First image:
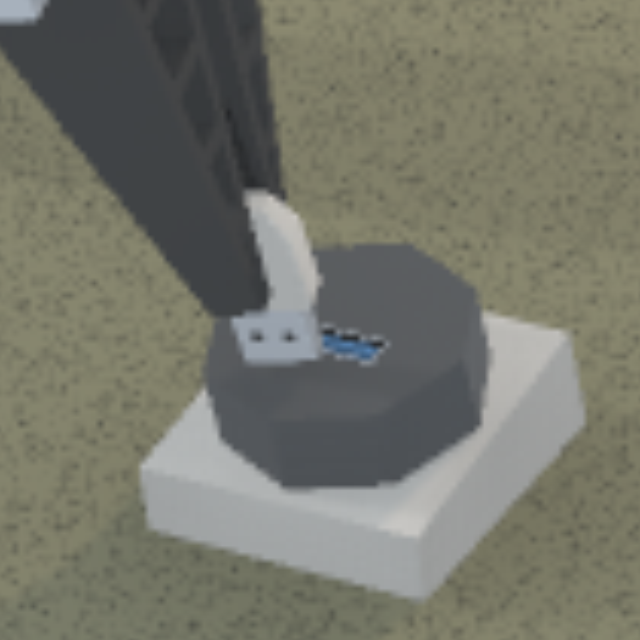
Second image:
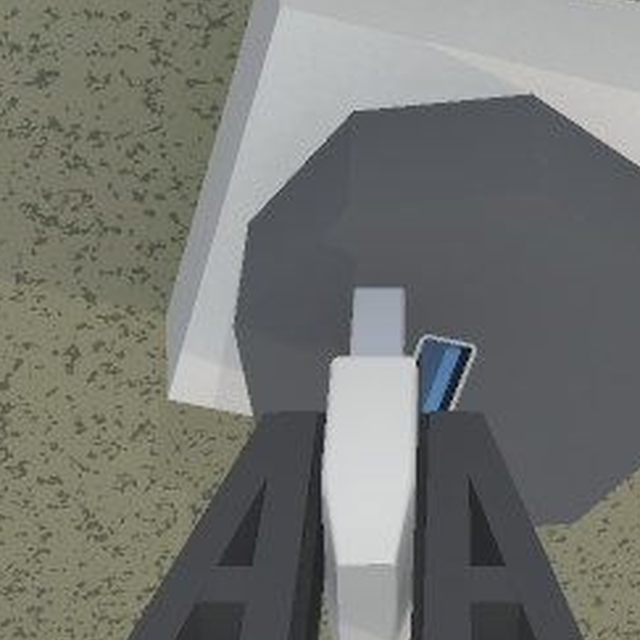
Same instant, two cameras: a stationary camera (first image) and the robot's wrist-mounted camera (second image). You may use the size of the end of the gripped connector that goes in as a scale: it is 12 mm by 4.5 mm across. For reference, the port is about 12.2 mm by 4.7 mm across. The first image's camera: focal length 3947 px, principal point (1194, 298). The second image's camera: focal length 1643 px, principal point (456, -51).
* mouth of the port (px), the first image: (344, 344)
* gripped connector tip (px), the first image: (285, 353)
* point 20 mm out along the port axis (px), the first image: (321, 250)
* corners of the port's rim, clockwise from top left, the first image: (319, 327), (385, 343), (370, 361), (304, 345)
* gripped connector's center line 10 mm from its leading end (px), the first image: (269, 306)
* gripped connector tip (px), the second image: (380, 339)
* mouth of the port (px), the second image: (431, 389)
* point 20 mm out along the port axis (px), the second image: (432, 558)
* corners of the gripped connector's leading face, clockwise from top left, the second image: (354, 286), (403, 286), (405, 390), (357, 390)
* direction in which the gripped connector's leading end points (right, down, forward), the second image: [-0.01, -0.43, 0.90]
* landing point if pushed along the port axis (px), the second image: (380, 324)
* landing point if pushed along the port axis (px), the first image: (287, 362)

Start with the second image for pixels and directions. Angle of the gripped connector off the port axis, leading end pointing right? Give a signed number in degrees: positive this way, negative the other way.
1

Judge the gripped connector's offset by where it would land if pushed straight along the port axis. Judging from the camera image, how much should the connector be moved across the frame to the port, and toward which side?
4.8 mm toward the right

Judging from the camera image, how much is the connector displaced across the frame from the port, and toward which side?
4.8 mm toward the left

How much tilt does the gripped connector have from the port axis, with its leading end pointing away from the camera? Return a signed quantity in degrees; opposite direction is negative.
3

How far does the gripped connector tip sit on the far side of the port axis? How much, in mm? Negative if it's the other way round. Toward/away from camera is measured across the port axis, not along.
-8.1

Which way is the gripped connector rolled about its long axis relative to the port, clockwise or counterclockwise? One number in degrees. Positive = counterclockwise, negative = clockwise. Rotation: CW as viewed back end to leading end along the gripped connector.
17

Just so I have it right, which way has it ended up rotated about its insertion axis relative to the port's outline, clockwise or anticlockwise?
Anticlockwise
